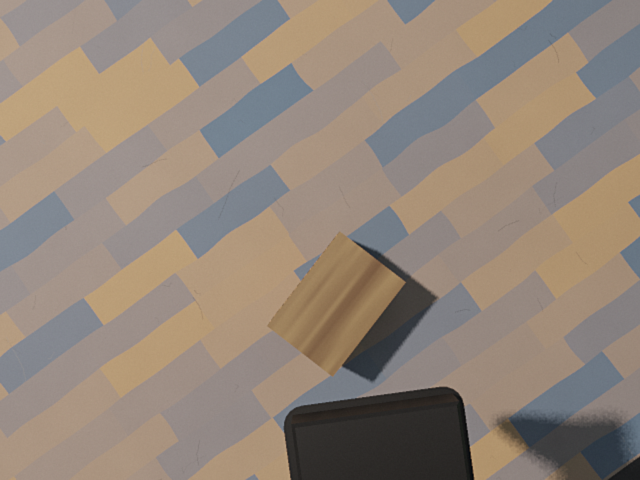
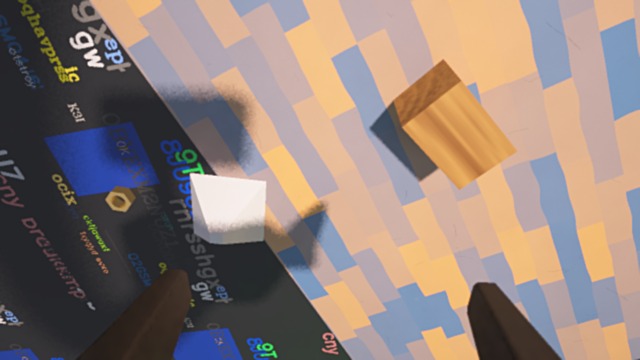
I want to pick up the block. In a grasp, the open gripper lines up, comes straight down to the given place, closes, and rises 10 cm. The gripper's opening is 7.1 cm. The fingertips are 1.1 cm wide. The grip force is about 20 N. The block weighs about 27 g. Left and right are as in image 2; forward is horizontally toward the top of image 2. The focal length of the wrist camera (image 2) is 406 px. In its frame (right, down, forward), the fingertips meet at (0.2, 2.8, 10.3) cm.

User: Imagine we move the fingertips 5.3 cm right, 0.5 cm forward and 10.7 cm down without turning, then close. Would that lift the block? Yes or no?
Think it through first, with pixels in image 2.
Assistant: Open fingertips: (372, 112) and (525, 116)
Their height above the table: 1.7 cm
Way in: clear.
The fingers overlap it by 1.7 cm from their tips.
Width at the pads: 4.8 cm
Once gripped, the pads press on it about 10° from head-on.
Weight: about 27 g
Center of mass: (451, 123), 0.6 cm horizontally from the middle of where it's gripped
The pads can hold that.
Answer: Yes
